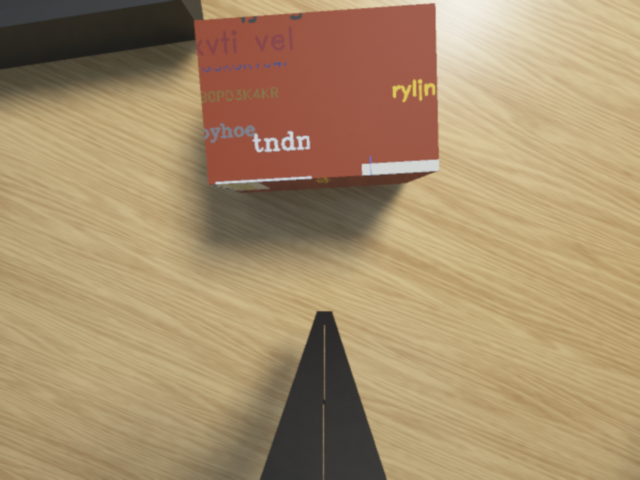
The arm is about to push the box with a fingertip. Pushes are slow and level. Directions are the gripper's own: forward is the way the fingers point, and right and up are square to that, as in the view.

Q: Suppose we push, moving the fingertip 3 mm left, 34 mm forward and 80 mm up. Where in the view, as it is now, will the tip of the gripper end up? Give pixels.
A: [319, 152]

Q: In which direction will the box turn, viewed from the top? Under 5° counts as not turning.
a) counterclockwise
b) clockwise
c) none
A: c
